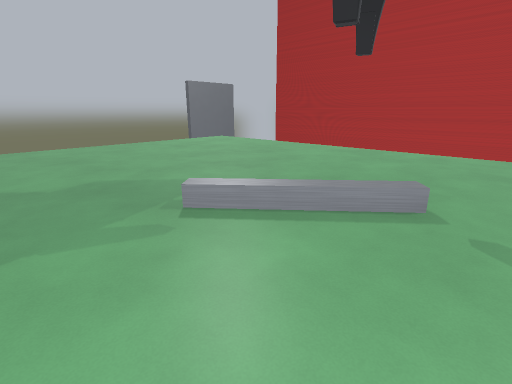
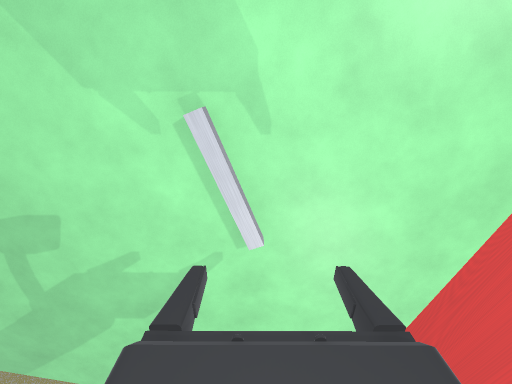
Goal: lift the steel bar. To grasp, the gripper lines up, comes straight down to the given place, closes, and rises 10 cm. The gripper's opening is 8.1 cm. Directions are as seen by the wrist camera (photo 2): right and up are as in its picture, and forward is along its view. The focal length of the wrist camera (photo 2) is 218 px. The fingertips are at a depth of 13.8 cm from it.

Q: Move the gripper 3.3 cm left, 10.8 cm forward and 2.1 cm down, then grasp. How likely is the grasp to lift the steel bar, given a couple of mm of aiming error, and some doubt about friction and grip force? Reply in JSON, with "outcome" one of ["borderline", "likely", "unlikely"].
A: {"outcome": "unlikely"}
